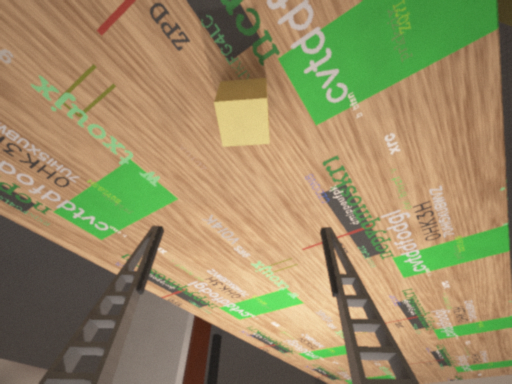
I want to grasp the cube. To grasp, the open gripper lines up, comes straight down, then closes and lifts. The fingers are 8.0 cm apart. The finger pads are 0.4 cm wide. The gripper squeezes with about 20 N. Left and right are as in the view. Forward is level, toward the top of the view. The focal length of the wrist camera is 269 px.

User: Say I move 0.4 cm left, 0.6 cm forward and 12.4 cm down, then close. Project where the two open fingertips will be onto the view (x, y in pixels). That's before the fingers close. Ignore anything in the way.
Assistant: (197, 106) and (293, 106)

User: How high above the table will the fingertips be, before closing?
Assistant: 0.9 cm

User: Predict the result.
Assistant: It's held firmly, and lifts cleanly.

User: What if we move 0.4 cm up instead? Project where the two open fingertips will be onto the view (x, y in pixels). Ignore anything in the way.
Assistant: (161, 233) and (321, 235)

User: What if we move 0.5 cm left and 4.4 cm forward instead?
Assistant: (124, 157) and (324, 158)
